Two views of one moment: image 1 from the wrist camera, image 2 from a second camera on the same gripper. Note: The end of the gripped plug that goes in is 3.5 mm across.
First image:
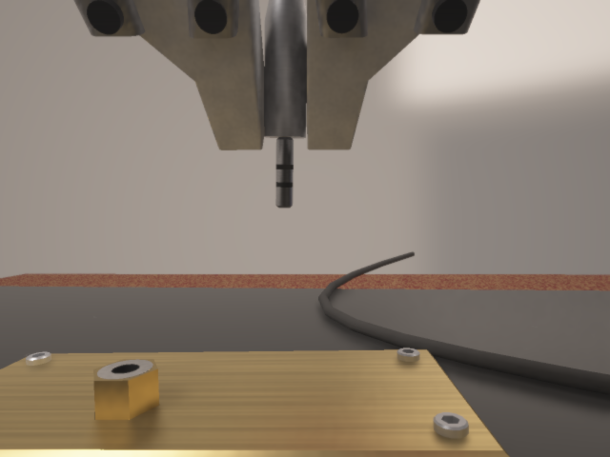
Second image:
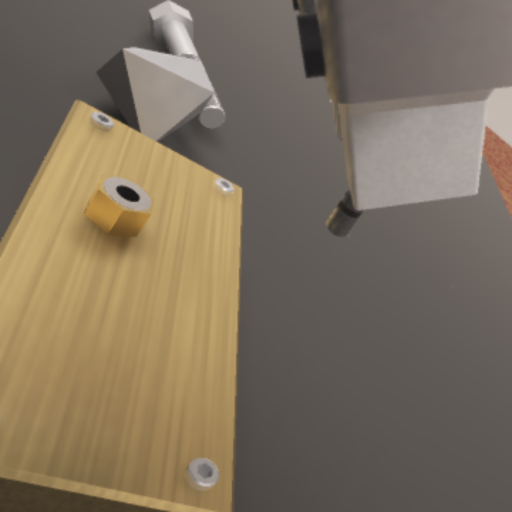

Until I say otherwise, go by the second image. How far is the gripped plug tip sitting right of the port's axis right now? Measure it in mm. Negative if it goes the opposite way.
28.0
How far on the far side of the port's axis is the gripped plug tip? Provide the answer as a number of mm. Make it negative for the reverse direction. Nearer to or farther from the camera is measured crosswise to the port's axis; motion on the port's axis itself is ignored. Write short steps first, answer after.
The second image: tip at (335, 230), port at (128, 193)
The first image: tip at (284, 207), port at (125, 369)
Let g be the gap along the axis, d the offset away from the second image's camera, and s the offset to the right in the second image
s ≈ 28.0 mm
In the second image it looks 10.1 mm out along the axis: 0.84 g + 0.53 d - 0.08 s = 10.1
In the first image it looks 30.6 mm across the axis (right is positive): -0.74 d + 0.68 s = 30.6
Solving: g = 24.5 mm, d = -15.6 mm
Answer: -15.6
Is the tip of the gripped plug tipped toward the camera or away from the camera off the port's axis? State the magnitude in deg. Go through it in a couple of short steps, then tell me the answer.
If it were straight, the gripped plug would be seen about 65° from end-on
It's seen about 60° from end-on
Its upper end leans 65 - 60 = 5° toward the camera, so its tip points away from the camera
Answer: Away, 5 degrees
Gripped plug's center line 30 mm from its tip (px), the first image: (286, 52)
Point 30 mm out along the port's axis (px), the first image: (117, 172)
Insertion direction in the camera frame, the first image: [0.03, 1.00, 0.04]
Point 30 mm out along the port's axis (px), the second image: (218, 49)
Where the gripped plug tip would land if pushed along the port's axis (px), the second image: (247, 335)
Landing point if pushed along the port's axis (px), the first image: (287, 326)
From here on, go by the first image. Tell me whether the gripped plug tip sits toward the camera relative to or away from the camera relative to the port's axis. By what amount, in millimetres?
Away, 16.0 mm
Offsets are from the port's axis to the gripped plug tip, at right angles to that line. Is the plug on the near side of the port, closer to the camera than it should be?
No
